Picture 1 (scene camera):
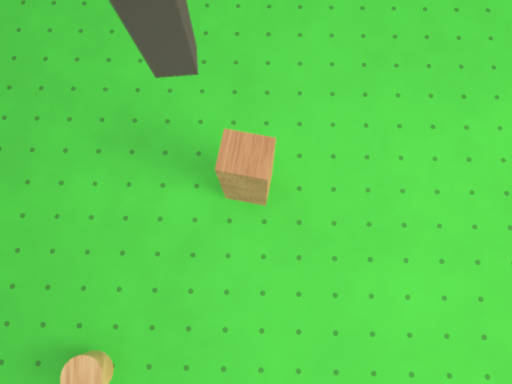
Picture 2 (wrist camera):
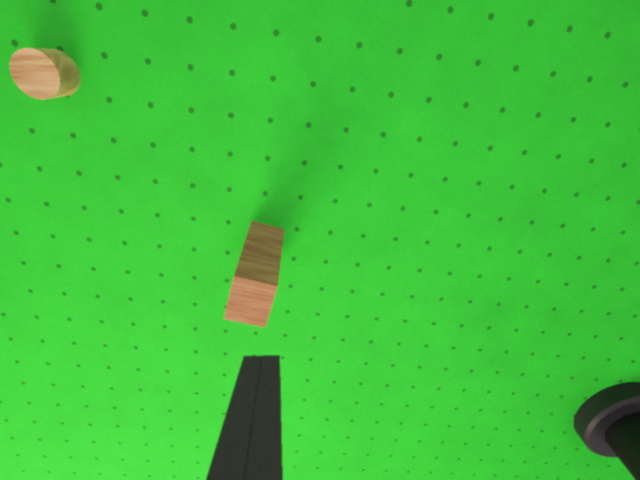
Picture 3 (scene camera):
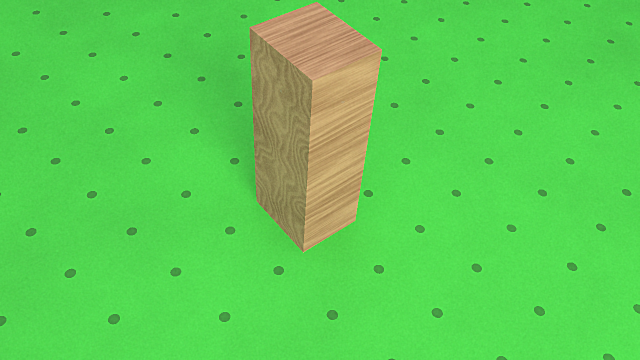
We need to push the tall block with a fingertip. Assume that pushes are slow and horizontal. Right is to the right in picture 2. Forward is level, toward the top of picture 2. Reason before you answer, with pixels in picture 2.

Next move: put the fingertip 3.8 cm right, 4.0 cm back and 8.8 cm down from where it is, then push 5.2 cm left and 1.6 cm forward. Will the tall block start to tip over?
Center of mass: [257, 268]
Path: [340, 311] to [257, 292]
The push is 6.8 cm up, and the edge of the base is 1.3 cm past the center of mass.
Tipping takes table friction over about 0.2, and most tables have more.
Answer: Yes
